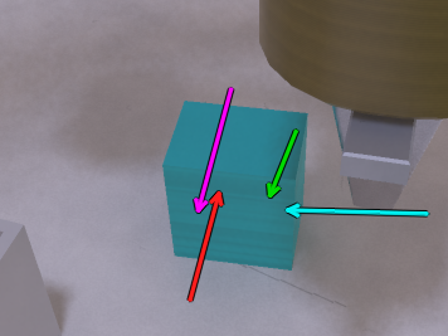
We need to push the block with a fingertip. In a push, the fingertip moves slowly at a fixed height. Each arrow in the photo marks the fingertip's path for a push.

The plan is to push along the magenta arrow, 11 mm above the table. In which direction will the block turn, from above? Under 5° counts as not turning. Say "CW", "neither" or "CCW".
CCW

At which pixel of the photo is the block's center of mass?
(239, 187)

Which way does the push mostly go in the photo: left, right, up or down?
down
